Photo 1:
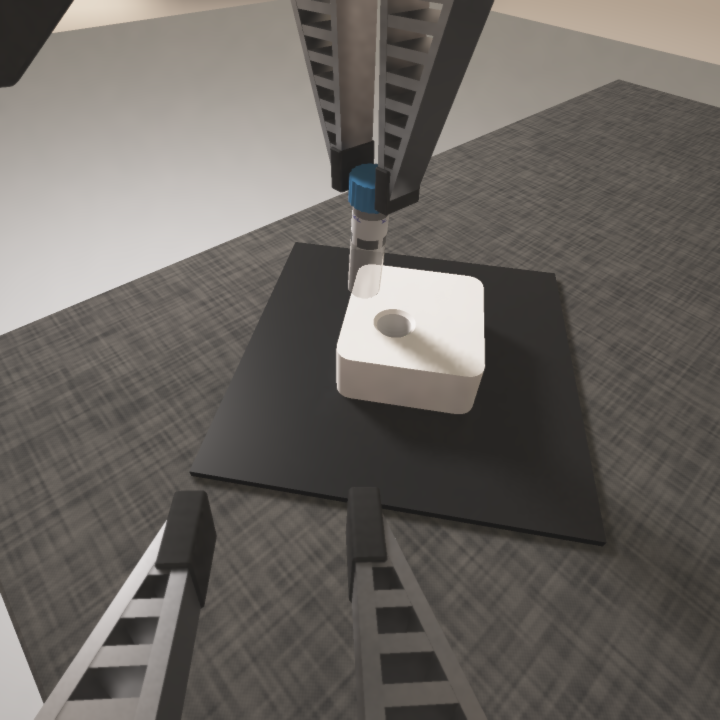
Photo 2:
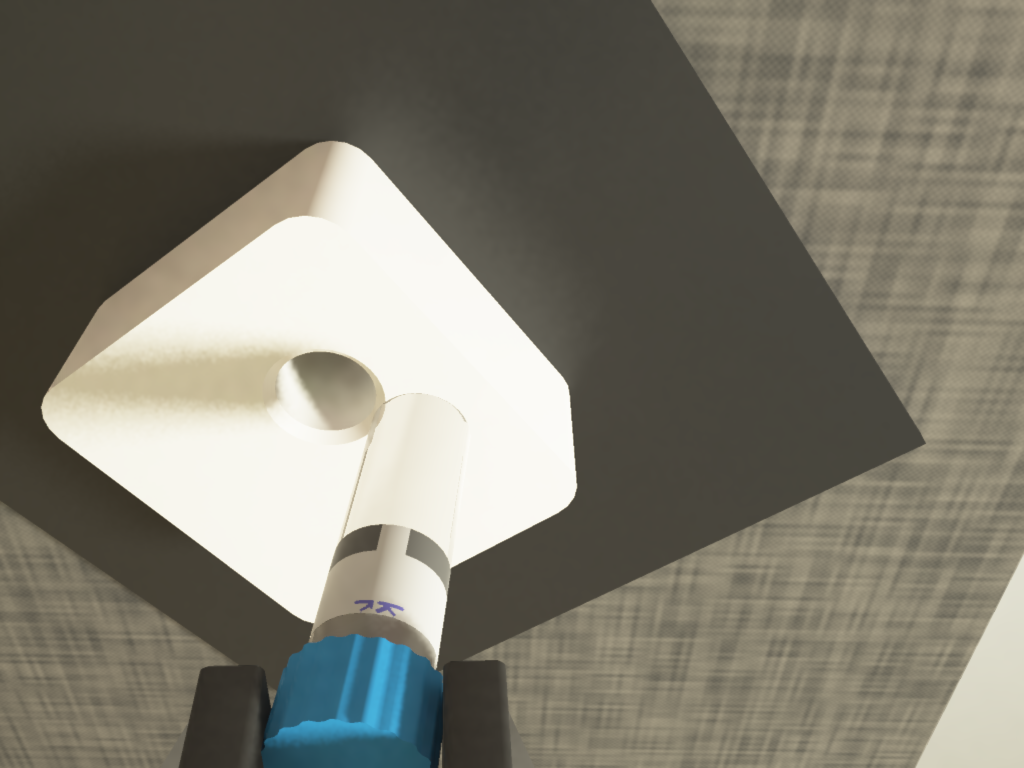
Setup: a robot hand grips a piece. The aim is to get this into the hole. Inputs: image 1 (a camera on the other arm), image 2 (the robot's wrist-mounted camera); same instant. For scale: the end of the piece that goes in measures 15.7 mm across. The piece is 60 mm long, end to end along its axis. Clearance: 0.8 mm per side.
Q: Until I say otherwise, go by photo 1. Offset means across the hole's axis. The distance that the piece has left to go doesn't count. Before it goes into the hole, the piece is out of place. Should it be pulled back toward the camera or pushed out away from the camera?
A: Pulled back
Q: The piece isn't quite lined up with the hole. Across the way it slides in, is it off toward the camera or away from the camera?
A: away
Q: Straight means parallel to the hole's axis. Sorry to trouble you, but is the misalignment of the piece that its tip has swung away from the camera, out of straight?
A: Yes
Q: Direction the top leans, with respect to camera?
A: Toward the camera.
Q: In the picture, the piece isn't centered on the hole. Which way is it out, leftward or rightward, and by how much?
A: Leftward, 16.4 mm
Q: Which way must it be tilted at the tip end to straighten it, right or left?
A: right
